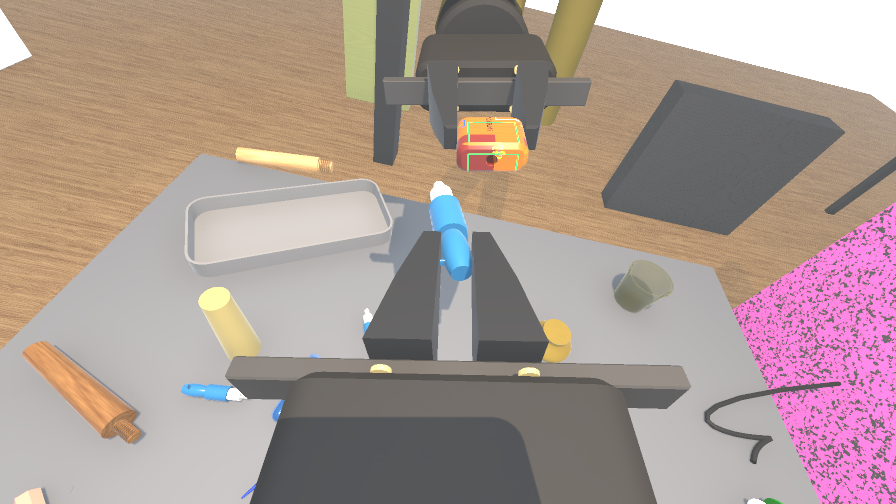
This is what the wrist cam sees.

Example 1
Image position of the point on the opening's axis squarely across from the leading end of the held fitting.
(492, 166)
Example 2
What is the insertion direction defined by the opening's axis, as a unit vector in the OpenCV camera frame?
[0.03, -0.72, 0.69]
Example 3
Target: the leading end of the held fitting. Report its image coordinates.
(438, 184)
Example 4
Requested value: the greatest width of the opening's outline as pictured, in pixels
12 px
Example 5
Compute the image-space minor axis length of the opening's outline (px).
11 px
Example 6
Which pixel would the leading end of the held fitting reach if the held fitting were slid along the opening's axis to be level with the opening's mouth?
(438, 178)
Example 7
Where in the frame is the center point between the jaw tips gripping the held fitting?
(456, 242)
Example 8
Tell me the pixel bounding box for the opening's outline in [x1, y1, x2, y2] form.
[485, 155, 497, 165]
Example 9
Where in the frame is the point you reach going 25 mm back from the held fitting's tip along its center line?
(447, 218)
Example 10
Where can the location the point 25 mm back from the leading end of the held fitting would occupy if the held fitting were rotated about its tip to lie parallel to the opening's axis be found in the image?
(435, 222)
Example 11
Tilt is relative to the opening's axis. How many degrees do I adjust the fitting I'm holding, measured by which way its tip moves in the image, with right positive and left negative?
11°
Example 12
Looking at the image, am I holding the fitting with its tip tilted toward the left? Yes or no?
Yes
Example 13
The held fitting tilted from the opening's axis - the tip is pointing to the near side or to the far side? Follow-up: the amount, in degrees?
far side, 3 degrees
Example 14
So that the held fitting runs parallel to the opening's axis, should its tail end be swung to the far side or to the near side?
far side
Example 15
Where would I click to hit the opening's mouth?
(491, 160)
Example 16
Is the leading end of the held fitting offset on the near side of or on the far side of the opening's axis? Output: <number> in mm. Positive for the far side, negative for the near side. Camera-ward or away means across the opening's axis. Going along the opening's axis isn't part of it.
8.6
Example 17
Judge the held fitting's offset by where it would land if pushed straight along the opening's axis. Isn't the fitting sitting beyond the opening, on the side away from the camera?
Yes
